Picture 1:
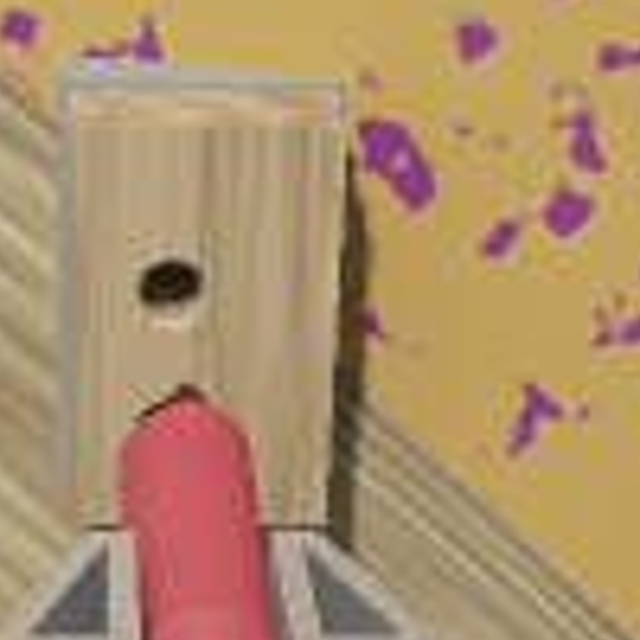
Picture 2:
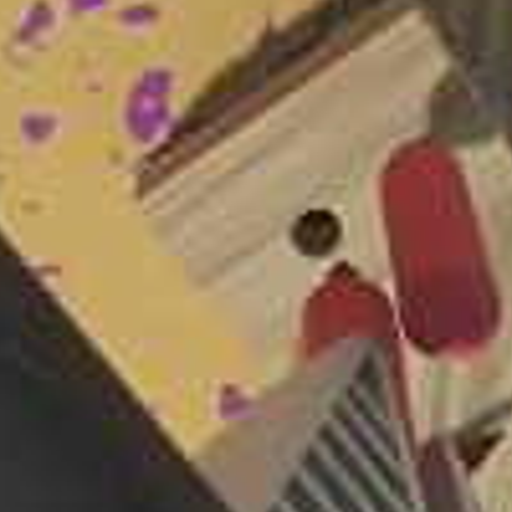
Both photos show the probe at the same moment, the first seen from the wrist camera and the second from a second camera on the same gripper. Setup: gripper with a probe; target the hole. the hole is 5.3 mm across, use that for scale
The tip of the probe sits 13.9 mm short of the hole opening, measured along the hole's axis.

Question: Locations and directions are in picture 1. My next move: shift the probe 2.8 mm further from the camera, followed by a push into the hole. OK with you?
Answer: No. That move goes the wrong way. Shift the probe 2.8 mm nearer to the camera. Then guide it straight in.
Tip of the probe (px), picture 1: [185, 384]
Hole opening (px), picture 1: [172, 294]
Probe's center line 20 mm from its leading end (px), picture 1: [193, 483]
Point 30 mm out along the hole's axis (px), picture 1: [184, 428]
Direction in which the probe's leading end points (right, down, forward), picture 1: [0.01, -0.48, 0.88]
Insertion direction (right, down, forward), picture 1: [0.00, -0.48, 0.88]
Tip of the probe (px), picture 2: [341, 260]
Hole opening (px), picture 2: [318, 231]
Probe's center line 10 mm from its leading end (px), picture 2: [345, 299]
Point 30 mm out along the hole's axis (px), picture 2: [327, 345]
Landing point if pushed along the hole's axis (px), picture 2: [336, 213]
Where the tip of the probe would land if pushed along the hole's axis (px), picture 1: [179, 325]
